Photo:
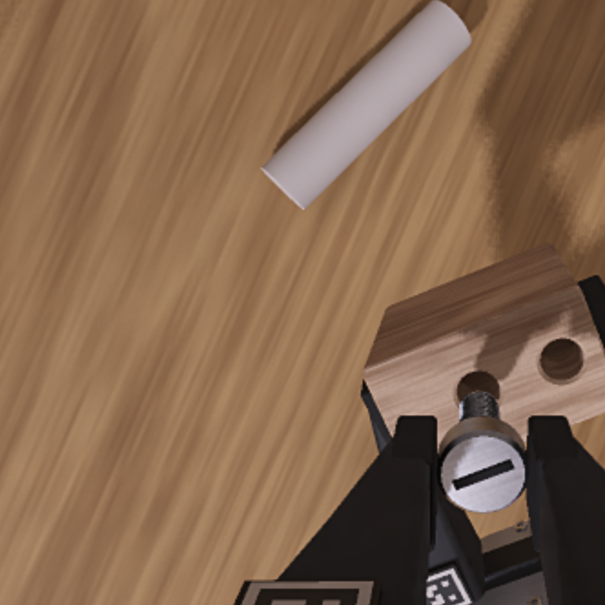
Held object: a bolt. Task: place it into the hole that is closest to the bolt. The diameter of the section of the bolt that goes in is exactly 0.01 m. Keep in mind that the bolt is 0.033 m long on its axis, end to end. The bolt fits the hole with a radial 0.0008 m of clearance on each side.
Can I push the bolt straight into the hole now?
Yes. It's lined up and straight, so slide it straight in.
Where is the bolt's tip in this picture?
(479, 408)
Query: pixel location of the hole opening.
(478, 393)
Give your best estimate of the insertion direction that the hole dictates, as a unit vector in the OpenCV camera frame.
[-0.01, -0.27, 0.96]
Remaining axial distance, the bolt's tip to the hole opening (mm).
10.4 mm
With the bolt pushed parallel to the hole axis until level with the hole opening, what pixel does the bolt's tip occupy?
(478, 392)
